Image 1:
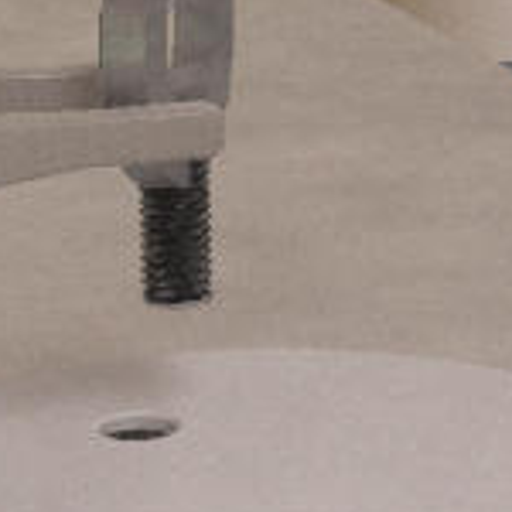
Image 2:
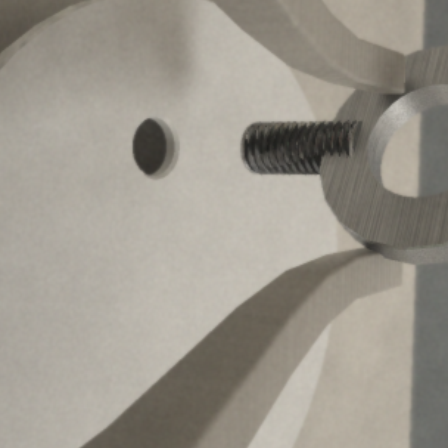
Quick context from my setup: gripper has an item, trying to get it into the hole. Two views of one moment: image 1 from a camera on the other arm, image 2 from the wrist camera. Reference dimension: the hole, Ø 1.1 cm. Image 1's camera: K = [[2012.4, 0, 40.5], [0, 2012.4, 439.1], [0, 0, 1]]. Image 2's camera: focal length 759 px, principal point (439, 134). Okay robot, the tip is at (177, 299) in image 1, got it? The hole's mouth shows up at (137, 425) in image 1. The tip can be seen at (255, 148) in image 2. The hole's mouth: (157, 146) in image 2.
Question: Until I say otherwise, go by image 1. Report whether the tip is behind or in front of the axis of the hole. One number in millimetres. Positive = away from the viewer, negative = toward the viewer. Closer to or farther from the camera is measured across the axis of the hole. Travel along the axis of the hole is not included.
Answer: +1
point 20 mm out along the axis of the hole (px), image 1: (133, 287)
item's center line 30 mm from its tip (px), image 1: (171, 81)
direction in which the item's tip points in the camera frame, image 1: [0.05, 0.94, 0.34]
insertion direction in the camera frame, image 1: [0.05, 0.94, 0.34]
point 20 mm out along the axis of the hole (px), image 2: (245, 146)
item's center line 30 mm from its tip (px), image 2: (400, 147)
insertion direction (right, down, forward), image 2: [-0.93, 0.01, 0.37]
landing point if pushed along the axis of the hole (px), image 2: (179, 148)
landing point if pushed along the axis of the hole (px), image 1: (180, 421)
